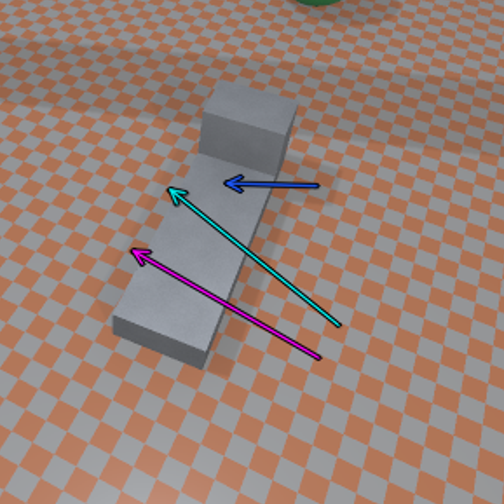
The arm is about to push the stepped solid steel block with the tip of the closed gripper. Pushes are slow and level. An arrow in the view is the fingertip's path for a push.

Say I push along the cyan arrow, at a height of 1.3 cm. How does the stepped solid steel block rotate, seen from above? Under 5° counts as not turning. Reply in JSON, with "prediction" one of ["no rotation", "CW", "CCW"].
{"prediction": "CW"}
